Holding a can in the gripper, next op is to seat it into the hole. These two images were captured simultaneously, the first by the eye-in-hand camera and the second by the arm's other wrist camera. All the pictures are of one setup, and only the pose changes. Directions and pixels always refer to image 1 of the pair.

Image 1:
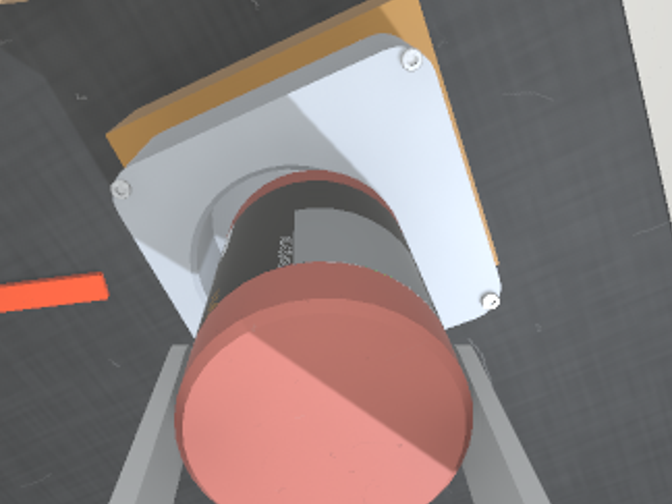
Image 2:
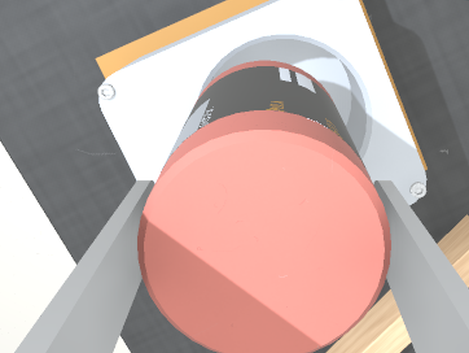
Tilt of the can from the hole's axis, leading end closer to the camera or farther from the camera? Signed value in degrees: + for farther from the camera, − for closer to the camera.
2
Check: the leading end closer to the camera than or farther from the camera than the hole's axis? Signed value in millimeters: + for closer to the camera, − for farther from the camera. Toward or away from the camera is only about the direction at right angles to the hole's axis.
4
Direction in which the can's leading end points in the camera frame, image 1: [0.00, -0.45, 0.89]

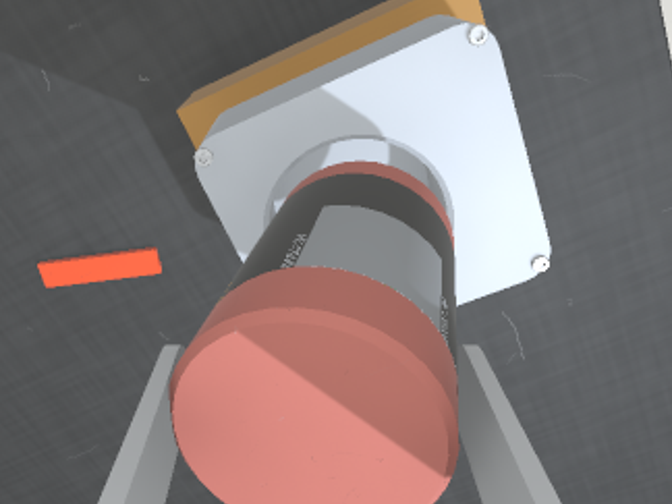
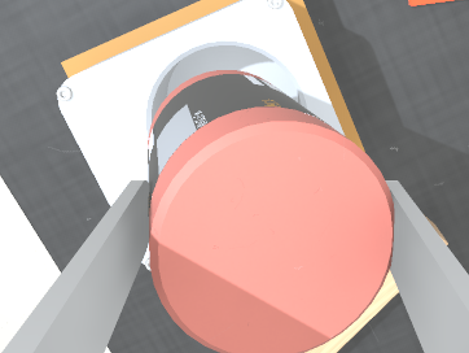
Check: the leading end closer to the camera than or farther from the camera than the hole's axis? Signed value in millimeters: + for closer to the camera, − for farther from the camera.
3
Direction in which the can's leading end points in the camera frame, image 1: [0.20, -0.49, 0.85]

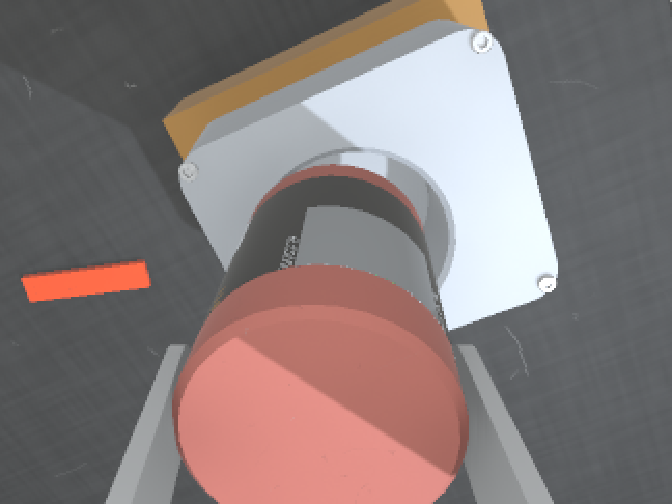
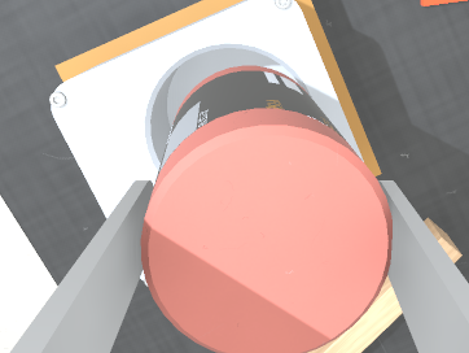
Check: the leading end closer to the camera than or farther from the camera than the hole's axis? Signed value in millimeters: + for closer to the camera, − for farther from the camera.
3
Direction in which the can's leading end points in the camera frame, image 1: [0.08, -0.48, 0.87]
